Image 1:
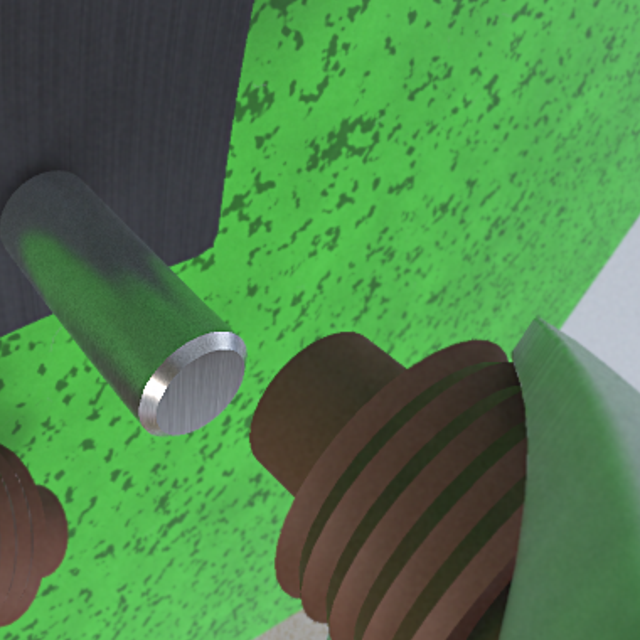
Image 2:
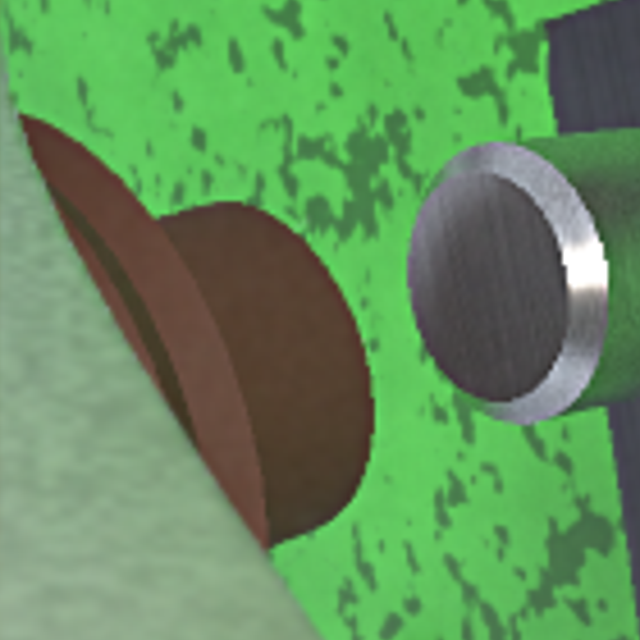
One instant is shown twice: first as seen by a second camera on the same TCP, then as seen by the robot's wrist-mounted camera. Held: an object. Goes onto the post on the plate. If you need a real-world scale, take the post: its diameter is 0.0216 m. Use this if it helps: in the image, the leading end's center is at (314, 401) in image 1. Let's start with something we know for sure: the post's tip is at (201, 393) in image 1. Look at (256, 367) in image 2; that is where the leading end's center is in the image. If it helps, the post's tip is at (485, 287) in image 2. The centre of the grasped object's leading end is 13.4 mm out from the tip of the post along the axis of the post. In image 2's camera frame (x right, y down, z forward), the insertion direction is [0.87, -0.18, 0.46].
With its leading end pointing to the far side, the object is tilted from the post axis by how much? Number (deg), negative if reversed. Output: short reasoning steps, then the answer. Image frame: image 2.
Leading end at (256, 367)
10 mm back along its center line: (155, 403)
If it were straight, that would be at (149, 388)
The difference has a component of 1.8 px to the near side
At about 7.48 px/mm, that's 1.8 / 7.48 = 0.2 mm
Its tail end leans asin(0.2 / 10) = 1° that way, so its leading end points to the far side
Final answer: 1
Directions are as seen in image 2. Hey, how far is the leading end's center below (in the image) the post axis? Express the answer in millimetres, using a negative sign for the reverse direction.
2.9
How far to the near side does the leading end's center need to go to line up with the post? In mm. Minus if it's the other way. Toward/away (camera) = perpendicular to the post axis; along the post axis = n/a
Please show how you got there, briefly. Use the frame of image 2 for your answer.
Image 2: leading end at (256, 367), post at (485, 287)
Image 1: leading end at (314, 401), post at (201, 393)
Let g be the gap along the axis, d the offset away from image 2's camera, and s the offset downward in image 2
s ≈ 2.9 mm
In image 2 it looks 18.3 mm out along the axis: 0.72 g + 0.69 d - 0.01 s = 18.3
In image 1 it looks 12.3 mm across the axis (right is positive): 0.88 d + 0.48 s = 12.3
Solving: g = 13.6 mm, d = 12.4 mm
Final answer: 12.4
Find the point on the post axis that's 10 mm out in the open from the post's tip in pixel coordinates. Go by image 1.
(238, 433)
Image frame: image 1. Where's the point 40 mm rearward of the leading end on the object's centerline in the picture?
(502, 565)
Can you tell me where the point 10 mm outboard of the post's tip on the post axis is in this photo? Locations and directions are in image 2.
(387, 304)
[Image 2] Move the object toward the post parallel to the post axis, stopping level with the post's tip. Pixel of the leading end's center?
(387, 343)
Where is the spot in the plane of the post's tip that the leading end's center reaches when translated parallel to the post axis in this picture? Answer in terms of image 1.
(263, 351)
